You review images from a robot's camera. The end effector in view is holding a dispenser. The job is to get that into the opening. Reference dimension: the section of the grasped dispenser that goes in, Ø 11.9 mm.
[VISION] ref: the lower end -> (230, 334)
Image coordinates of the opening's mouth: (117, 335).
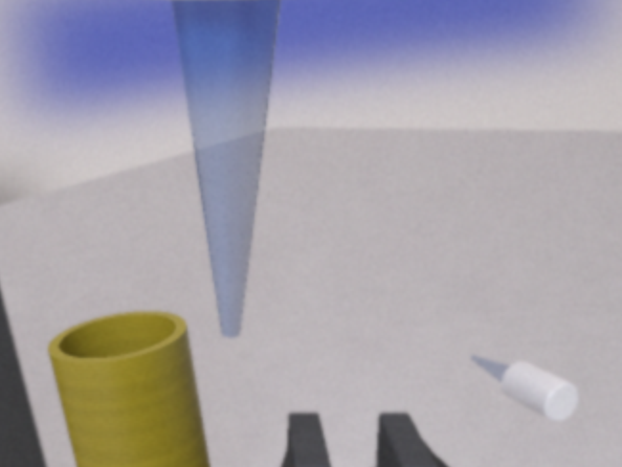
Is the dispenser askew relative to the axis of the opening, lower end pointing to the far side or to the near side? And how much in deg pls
Far side, 3°
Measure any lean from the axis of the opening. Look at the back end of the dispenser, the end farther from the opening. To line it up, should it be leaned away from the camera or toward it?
Away
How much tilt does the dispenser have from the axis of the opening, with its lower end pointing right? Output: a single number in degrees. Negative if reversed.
-7
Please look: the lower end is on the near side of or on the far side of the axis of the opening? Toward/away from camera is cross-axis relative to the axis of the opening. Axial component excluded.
Near side
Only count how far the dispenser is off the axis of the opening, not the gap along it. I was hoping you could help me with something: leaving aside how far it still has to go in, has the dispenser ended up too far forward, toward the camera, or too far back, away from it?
forward
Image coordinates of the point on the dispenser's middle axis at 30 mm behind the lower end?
(227, 85)
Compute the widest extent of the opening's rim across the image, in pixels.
119 px
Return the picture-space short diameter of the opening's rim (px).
39 px
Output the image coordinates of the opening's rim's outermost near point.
(117, 355)
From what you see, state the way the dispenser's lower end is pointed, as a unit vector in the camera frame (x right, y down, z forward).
[0.01, 0.88, 0.48]
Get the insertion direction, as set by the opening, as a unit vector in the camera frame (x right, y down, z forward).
[0.13, 0.89, 0.44]
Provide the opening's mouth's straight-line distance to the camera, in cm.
12.3 cm
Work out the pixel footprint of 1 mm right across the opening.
7.4
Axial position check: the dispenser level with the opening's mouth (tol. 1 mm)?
Yes
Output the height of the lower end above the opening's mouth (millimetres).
0.3 mm
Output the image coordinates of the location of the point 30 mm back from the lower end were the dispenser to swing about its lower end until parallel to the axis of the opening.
(195, 86)
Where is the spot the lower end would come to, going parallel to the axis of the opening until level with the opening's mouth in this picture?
(231, 336)
